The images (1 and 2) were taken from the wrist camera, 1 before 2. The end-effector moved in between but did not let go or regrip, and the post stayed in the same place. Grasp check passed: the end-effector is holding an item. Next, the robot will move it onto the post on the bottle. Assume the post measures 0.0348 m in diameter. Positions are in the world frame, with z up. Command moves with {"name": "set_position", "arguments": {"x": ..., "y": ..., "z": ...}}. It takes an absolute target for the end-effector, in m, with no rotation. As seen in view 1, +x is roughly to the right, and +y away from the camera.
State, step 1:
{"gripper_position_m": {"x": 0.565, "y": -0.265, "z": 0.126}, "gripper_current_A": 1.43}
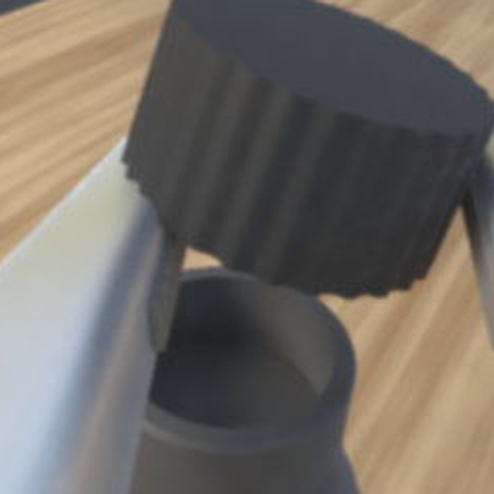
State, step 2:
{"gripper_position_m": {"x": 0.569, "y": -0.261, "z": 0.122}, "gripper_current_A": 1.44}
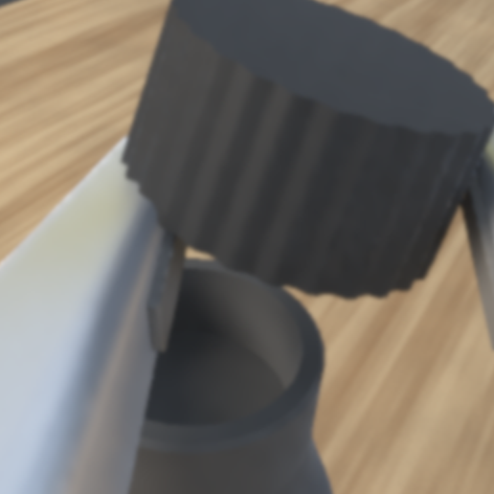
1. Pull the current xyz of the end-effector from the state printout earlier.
{"x": 0.569, "y": -0.261, "z": 0.122}
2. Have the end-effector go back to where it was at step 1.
{"name": "set_position", "arguments": {"x": 0.565, "y": -0.265, "z": 0.126}}
